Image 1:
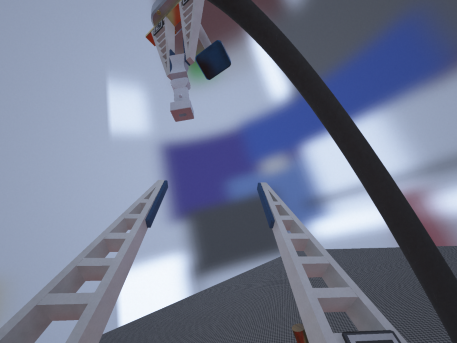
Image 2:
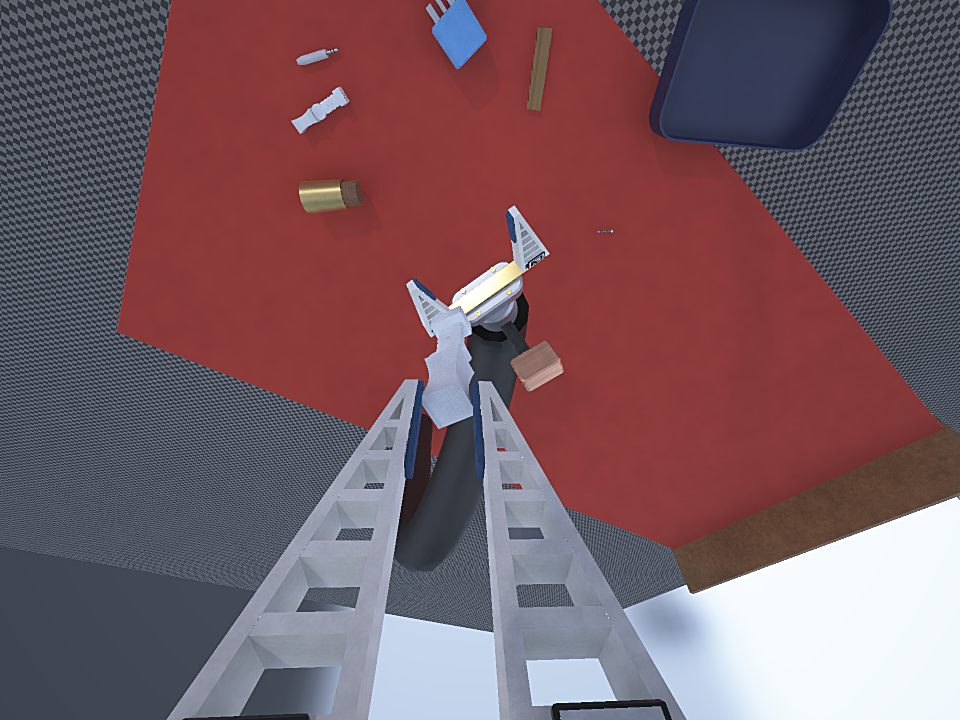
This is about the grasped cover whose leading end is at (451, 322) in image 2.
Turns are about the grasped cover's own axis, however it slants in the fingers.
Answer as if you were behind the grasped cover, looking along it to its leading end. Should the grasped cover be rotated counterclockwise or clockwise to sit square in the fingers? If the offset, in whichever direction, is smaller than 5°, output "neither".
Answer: clockwise
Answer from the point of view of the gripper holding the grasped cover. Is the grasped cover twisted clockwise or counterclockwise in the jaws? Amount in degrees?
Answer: counterclockwise, 28°
